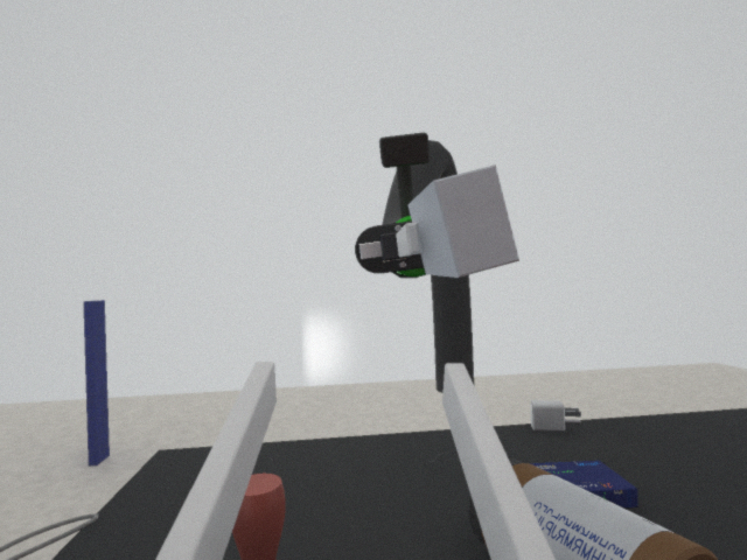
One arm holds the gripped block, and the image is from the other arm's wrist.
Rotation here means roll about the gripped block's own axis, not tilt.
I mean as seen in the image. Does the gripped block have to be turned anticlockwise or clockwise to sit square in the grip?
Clockwise
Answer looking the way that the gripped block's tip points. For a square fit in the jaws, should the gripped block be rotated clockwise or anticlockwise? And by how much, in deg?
7° anticlockwise
